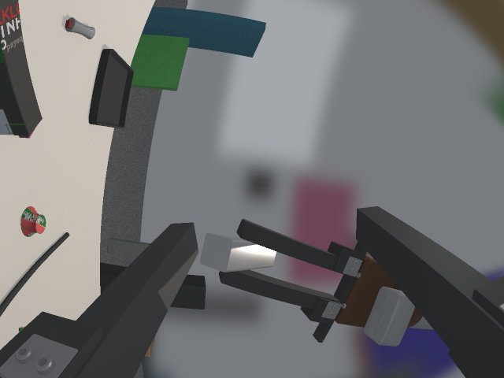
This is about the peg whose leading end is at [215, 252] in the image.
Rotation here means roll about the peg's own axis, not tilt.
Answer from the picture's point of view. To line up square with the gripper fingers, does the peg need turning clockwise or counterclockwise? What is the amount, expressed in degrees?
Clockwise, 11.4°
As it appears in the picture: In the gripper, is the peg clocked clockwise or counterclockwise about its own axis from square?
Counterclockwise
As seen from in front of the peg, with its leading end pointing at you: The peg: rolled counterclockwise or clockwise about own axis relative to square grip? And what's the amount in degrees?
Counterclockwise, 11.4°
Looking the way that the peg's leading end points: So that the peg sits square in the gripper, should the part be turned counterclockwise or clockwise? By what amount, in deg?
Counterclockwise, 11.4°
